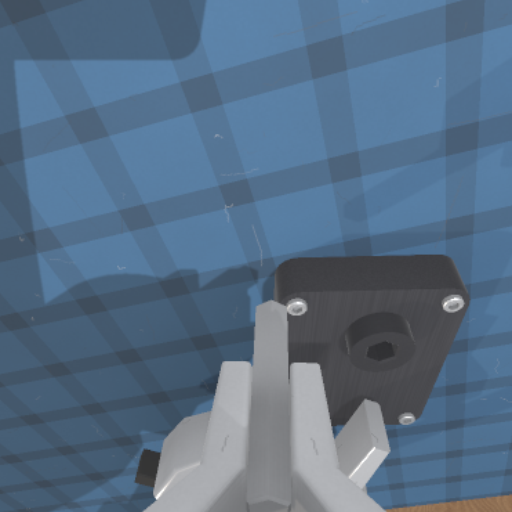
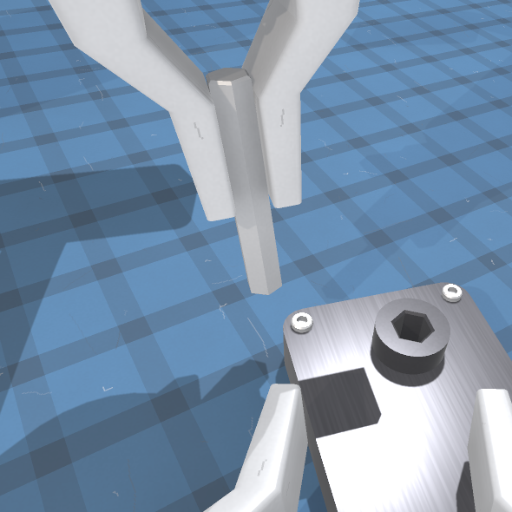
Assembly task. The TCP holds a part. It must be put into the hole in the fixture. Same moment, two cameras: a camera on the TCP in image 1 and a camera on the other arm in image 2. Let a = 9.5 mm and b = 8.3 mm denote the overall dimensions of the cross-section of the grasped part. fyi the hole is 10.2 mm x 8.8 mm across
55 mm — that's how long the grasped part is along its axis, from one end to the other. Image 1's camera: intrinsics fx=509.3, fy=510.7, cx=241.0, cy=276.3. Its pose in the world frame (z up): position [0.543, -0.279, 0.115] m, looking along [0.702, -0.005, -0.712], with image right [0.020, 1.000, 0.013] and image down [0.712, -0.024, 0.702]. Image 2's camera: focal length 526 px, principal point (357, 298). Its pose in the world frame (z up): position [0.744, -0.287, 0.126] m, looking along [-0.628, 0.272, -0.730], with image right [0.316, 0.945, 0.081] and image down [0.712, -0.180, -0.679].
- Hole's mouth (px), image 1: (382, 352)
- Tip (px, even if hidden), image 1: (271, 311)
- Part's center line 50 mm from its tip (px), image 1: (268, 486)
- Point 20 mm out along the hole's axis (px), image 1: (397, 412)
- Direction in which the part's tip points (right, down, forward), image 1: [0.06, -0.62, 0.78]
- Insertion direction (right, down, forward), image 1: [-0.01, -0.70, 0.71]
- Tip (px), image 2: (265, 285)
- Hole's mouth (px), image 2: (412, 326)
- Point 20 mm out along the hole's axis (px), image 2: (426, 270)
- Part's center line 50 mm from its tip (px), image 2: (231, 98)
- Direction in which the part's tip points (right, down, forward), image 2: [0.02, 0.74, 0.67]
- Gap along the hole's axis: 1.7 mm
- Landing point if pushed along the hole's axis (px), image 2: (265, 290)
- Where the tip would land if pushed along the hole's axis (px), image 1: (271, 306)

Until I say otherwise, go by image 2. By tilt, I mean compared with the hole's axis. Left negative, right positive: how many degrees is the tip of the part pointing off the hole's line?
6°

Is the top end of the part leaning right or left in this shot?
Left.

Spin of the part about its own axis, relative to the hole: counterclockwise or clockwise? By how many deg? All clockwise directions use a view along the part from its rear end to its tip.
0 degrees

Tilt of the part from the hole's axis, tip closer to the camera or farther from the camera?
Closer

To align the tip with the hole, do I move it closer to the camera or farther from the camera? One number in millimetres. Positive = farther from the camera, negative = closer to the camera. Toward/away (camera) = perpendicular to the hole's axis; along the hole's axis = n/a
-8.6

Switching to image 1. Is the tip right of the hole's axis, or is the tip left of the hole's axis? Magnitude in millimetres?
Left, 28.8 mm

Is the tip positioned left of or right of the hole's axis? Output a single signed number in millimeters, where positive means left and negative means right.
28.8
